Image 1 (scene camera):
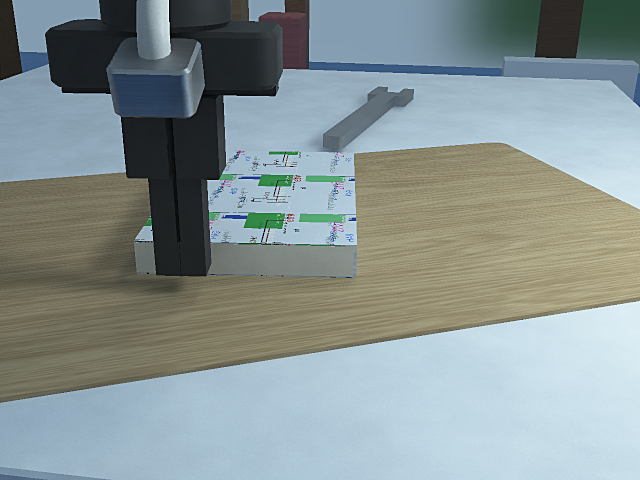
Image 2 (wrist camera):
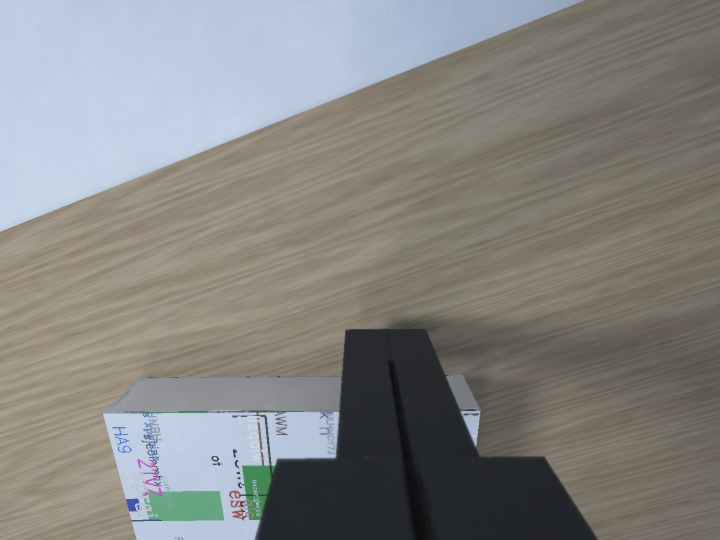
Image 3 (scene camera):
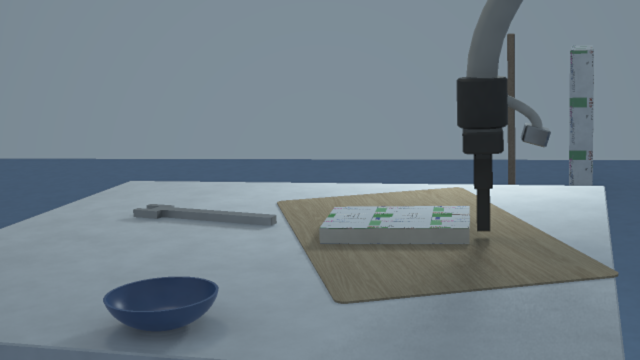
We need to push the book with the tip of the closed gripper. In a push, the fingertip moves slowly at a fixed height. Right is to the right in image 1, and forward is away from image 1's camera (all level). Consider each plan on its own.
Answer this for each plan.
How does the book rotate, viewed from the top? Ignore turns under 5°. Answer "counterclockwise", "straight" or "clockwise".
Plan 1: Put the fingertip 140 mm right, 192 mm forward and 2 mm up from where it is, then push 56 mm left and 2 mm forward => counterclockwise
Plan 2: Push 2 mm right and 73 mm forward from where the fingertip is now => clockwise
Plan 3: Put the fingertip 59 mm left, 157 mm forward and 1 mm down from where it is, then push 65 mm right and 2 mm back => clockwise
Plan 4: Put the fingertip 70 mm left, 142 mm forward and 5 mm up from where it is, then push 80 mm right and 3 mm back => clockwise
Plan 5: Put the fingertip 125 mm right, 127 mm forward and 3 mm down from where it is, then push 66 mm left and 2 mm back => straight
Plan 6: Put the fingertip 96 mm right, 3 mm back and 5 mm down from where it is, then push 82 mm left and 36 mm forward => clockwise
